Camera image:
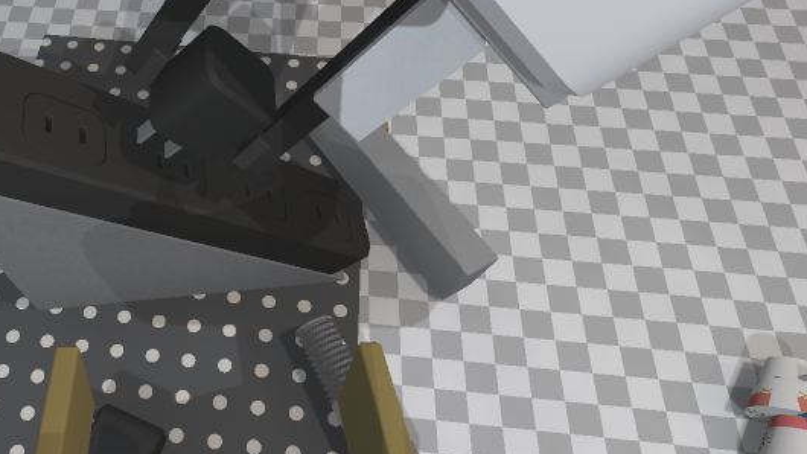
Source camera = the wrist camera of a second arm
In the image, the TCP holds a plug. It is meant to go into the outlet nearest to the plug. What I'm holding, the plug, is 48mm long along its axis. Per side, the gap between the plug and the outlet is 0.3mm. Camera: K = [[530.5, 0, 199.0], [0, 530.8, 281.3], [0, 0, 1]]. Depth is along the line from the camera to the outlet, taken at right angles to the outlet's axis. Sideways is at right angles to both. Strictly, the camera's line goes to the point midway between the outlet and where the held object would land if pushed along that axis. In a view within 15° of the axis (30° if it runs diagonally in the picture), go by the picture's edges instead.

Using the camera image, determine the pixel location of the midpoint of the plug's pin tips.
[152, 144]

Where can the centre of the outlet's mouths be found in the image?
[174, 164]

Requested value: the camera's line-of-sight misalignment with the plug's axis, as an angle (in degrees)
51°

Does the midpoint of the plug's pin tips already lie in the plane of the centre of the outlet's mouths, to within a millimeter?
no

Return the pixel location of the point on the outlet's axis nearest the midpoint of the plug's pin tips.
[183, 155]

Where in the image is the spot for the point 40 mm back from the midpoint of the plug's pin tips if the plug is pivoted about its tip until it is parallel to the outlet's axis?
[213, 73]

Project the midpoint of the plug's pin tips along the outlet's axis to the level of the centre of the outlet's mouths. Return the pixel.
[143, 154]

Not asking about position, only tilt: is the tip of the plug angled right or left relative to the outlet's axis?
left

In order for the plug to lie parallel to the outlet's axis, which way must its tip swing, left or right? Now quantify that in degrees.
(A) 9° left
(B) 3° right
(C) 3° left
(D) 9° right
D

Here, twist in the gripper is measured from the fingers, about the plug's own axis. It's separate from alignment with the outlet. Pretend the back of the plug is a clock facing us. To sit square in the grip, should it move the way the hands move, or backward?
It should move the way the hands move, 22°.

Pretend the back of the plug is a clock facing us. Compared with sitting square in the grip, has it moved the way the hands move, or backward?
It has moved backward, 22°.

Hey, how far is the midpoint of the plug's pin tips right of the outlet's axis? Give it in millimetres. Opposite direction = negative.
-11.4

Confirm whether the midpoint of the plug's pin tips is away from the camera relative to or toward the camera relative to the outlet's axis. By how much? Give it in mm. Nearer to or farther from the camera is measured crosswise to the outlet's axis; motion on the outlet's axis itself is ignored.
toward, 7.9 mm

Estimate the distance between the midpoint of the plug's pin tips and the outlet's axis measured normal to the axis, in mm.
13.9 mm

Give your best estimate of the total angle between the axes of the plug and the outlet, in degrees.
9°
